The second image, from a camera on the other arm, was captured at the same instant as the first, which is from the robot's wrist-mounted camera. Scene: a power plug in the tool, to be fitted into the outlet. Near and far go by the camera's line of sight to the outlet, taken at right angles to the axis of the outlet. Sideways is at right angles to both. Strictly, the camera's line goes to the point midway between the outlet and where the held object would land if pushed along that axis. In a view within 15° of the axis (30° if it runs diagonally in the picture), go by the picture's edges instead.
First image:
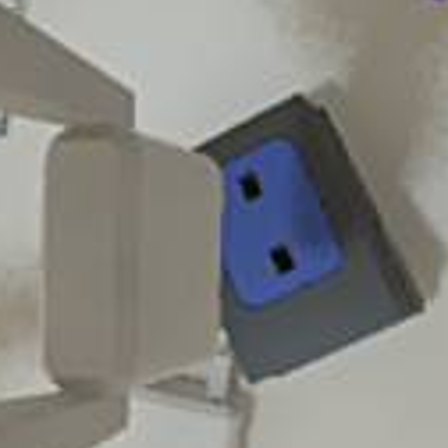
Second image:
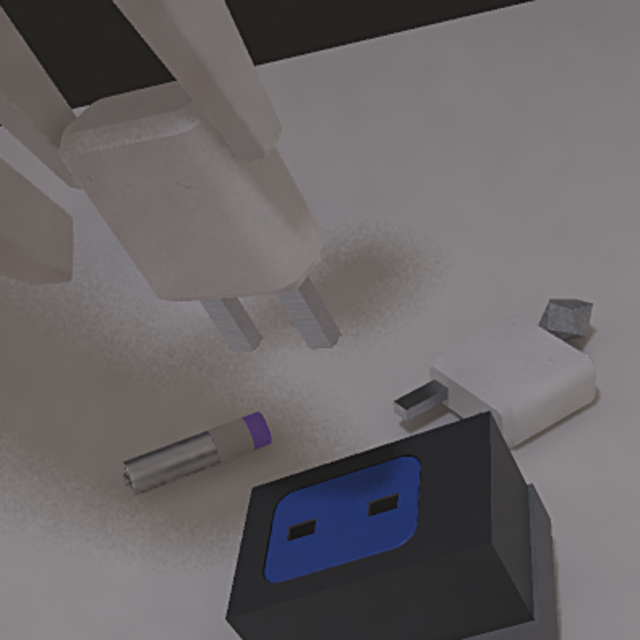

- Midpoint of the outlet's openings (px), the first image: [265, 222]
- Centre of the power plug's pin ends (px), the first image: [215, 261]
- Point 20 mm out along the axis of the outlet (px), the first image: [241, 217]
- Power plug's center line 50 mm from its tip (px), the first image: [95, 259]
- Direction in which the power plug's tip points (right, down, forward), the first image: [0.17, 0.00, 0.99]
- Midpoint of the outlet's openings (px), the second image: [341, 517]
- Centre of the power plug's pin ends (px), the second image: [286, 345]
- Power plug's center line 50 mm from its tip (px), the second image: [153, 130]
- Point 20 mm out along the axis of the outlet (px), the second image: [302, 458]
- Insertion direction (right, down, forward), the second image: [0.40, 0.64, 0.66]
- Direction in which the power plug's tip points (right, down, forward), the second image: [0.40, 0.64, 0.66]
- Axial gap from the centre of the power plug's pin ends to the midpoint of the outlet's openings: 49 mm
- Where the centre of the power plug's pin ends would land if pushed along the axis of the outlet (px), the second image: [386, 505]
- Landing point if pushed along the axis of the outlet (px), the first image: [281, 263]

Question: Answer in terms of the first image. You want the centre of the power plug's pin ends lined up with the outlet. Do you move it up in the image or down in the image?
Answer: Up

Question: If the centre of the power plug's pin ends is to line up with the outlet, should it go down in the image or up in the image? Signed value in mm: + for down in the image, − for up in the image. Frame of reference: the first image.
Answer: -10

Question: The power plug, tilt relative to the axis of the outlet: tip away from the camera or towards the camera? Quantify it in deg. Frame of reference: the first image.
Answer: 0.0°

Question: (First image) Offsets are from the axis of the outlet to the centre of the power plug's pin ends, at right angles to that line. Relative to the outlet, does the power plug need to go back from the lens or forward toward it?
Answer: Back from the lens, 6 mm.

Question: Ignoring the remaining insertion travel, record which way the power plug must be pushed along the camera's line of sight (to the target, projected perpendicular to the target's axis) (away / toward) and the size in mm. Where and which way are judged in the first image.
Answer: Away, 6 mm

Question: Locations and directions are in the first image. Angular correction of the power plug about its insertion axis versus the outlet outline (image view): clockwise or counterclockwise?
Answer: counterclockwise

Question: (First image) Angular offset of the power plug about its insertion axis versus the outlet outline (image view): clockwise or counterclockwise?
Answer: clockwise

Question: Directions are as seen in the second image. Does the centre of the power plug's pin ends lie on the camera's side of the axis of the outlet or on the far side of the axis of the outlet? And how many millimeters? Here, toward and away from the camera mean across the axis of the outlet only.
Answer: Camera's side, 6 mm
